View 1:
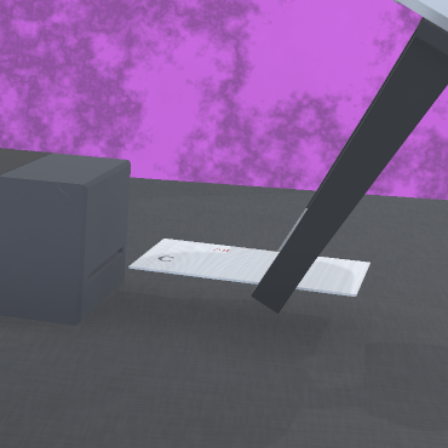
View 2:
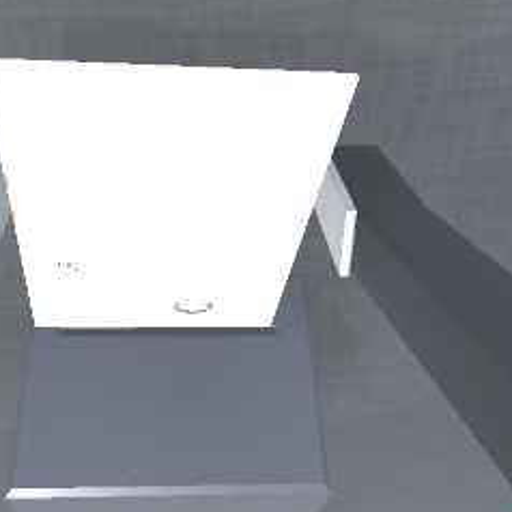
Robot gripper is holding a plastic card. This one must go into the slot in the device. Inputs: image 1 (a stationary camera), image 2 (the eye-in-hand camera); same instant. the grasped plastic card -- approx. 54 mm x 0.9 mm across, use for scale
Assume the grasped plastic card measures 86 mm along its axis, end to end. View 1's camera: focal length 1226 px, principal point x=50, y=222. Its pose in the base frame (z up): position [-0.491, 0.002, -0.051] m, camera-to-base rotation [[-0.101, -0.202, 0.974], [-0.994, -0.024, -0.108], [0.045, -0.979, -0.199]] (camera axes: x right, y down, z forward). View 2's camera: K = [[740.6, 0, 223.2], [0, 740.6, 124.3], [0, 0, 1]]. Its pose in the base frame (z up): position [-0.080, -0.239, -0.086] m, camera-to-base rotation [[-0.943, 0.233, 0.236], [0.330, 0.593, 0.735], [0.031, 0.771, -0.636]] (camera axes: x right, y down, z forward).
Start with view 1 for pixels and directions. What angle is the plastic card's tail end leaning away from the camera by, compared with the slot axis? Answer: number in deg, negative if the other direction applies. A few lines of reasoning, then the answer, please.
If it were straight, the plastic card would be seen about 78° from end-on
It's seen about 76° from end-on
Its tail end leans 78 - 76 = 2° toward the camera, so its tip points away from the camera
Answer: -2
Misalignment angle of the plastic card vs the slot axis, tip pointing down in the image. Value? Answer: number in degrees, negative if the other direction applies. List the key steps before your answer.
Tip at x=146, y=252
50 mm back along its center line: x=269, y=267
If it were straight, that would be at x=270, y=266
The difference has a component of 1.3 px down in the image
At about 2.54 px/mm, that's 1.3 / 2.54 = 0.5 mm
Its tail end leans asin(0.5 / 50) = 1° that way, so its tip points up in the image
Answer: -1
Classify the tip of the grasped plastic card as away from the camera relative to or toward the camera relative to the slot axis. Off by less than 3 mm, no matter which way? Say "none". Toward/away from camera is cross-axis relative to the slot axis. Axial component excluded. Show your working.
View 1: tip at x=146, y=252, slot at x=106, y=263
View 2: tip at x=154, y=324, slot at x=169, y=330
Let g be the gap along the axis, d the offset away from view 1's camera, and s the offset downward in view 1
s ≈ -6.3 mm
In view 1 it looks 15.7 mm out along the axis: 0.97 g + 0.23 d = 15.7
In view 2 it looks -3.4 mm across the axis (right is positive): -0.97 d + 0.23 s = -3.4
Solving: g = 15.7 mm, d = 2.0 mm
Answer: none
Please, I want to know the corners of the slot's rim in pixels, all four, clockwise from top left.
x=88, y=275, x=122, y=248, x=122, y=252, x=88, y=280
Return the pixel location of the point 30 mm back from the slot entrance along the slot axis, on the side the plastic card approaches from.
x=178, y=272
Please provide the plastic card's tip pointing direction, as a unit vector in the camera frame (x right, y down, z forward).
[-0.94, -0.11, 0.32]
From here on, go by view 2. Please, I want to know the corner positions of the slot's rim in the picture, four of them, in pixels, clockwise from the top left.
x=61, y=326, x=275, y=326, x=276, y=333, x=60, y=334
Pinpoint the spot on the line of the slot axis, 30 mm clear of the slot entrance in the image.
x=170, y=273
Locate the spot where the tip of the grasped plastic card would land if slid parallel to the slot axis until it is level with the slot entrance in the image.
x=155, y=351
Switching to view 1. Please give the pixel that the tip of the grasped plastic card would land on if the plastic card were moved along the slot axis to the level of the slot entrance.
x=109, y=248
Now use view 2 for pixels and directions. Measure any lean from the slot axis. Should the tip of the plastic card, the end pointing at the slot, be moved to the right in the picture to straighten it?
Yes
